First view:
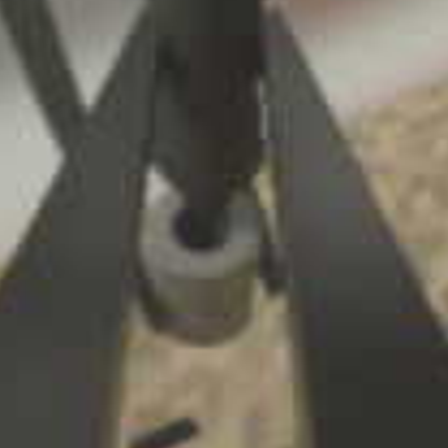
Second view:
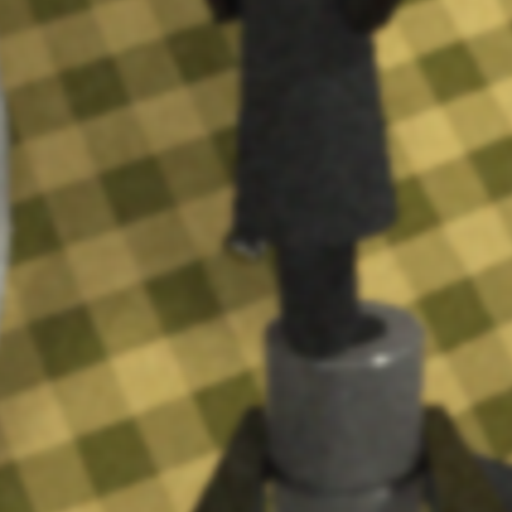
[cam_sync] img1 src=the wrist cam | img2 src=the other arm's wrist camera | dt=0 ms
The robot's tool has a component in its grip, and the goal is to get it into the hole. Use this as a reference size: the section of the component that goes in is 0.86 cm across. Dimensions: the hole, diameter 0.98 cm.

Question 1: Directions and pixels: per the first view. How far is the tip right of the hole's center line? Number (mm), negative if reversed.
0.6
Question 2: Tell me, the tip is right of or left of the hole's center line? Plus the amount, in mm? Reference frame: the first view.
Right, 0.6 mm
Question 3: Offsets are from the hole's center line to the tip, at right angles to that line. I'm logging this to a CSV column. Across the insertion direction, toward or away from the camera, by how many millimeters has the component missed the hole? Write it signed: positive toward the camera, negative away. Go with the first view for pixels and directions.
-5.2
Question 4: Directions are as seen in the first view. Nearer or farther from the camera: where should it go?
nearer
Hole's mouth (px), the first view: [202, 226]
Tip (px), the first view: [206, 196]
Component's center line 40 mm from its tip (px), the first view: [211, 43]
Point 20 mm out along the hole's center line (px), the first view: [201, 160]
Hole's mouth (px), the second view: [343, 328]
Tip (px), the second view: [320, 341]
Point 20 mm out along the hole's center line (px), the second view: [340, 157]
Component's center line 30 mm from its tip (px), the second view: [308, 70]
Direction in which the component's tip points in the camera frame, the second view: [0.04, 0.99, 0.15]
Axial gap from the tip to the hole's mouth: 0.6 mm
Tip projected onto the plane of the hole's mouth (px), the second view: [321, 347]
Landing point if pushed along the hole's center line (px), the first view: [206, 198]
